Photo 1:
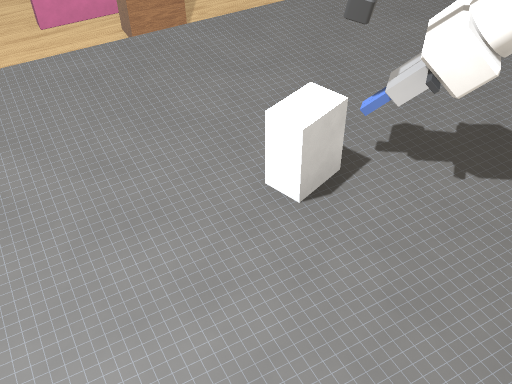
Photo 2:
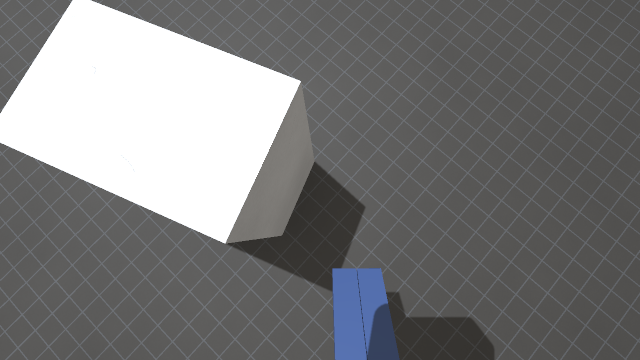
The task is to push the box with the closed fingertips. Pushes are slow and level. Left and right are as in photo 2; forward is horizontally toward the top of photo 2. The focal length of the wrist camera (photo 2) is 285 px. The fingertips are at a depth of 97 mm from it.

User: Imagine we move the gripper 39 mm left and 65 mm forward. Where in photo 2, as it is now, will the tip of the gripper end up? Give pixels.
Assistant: [249, 99]

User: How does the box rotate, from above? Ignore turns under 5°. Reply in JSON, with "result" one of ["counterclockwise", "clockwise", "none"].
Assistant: {"result": "counterclockwise"}

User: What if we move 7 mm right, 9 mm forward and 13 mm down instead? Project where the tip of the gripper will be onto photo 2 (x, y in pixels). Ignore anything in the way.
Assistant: [371, 246]

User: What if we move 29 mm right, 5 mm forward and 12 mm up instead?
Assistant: [454, 266]
